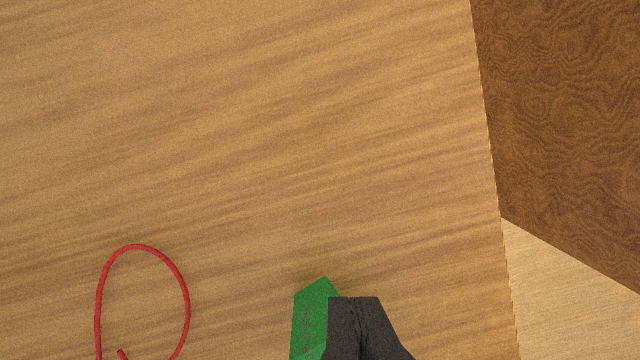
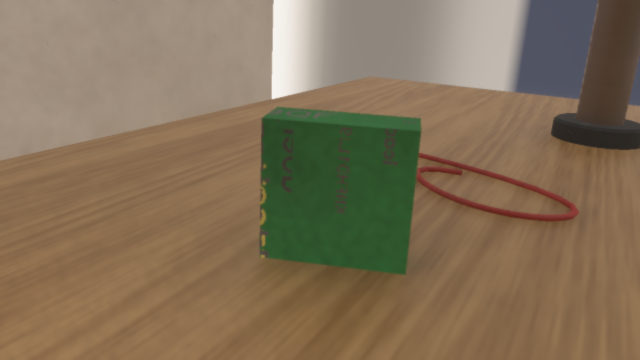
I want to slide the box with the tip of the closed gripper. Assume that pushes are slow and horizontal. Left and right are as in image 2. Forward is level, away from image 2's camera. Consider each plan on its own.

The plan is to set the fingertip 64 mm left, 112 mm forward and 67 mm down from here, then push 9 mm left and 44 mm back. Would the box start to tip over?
Yes.

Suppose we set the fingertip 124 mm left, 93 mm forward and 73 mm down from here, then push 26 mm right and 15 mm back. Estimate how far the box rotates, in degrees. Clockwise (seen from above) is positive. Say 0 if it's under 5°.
0
